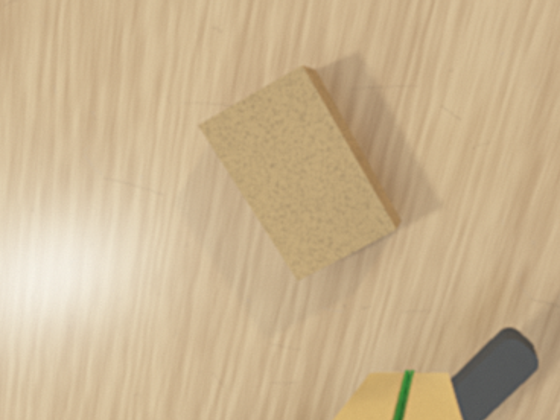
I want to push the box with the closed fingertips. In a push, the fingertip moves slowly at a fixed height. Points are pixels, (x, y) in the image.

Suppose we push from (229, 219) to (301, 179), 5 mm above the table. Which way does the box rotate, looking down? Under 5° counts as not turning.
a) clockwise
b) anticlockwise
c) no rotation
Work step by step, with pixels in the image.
In the image, it goes mostly right.
The center of mass is at (306, 176). Projected to the push's height, it's at (310, 175).
The push's line passes through the center of mass.
Pushing right, through the center of mass, slides it with almost no turn.
Answer: c
